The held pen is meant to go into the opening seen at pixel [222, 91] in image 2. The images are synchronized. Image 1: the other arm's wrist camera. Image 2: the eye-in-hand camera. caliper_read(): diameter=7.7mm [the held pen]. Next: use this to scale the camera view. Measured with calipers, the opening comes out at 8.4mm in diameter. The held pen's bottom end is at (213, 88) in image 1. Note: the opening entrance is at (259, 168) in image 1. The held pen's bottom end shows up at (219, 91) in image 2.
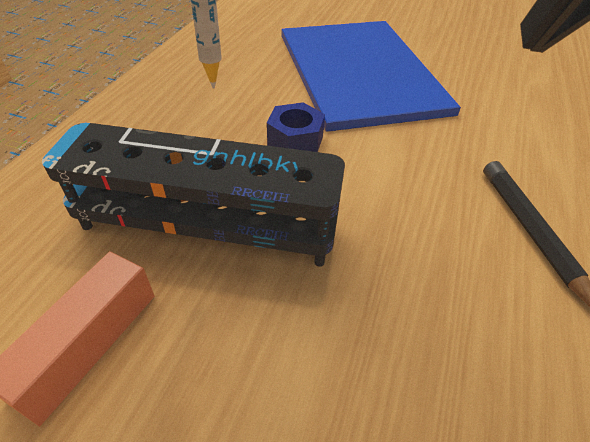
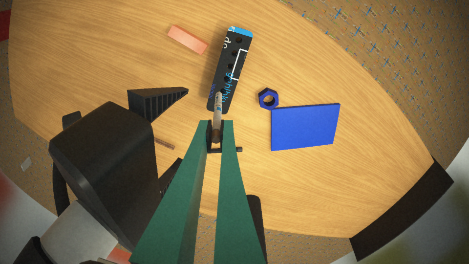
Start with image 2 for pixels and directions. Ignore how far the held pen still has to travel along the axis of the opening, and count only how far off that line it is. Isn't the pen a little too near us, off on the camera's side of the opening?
Yes

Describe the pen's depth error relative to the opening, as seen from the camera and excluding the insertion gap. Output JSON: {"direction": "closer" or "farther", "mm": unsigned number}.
{"direction": "closer", "mm": 14.2}

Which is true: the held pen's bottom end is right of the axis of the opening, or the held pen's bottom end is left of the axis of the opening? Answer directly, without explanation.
left

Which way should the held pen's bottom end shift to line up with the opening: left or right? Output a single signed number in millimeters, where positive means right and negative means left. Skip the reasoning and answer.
+4.8

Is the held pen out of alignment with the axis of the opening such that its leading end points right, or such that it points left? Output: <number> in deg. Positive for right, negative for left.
-2.1
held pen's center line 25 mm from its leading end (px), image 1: (205, 15)
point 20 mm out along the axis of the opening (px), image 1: (257, 130)
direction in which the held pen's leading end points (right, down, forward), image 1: [-0.03, 0.70, 0.71]
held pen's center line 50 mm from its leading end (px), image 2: (217, 109)
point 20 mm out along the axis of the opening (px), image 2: (222, 96)
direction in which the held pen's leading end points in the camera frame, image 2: [-0.04, -0.53, 0.84]
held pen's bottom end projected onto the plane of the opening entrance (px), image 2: (221, 81)
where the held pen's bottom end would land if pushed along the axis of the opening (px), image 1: (224, 174)

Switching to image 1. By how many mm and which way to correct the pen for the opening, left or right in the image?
14.9 mm right
